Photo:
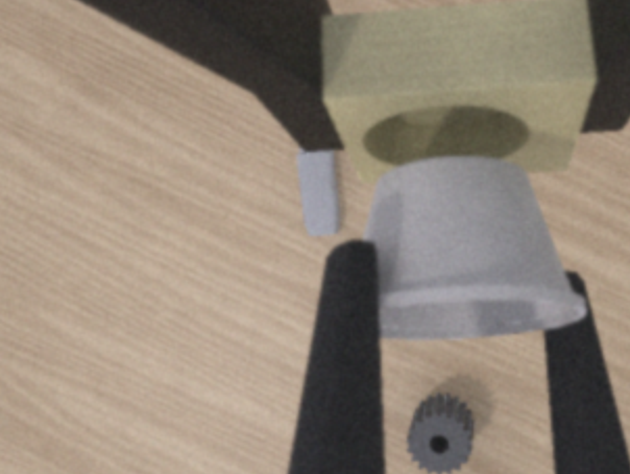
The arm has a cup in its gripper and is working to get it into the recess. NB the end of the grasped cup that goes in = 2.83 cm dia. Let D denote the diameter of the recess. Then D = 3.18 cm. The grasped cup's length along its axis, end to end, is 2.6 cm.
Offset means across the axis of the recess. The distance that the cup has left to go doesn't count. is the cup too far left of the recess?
no
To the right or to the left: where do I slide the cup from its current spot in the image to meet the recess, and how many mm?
To the left, 0.7 mm
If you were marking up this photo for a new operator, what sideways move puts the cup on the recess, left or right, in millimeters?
Left, 0.7 mm
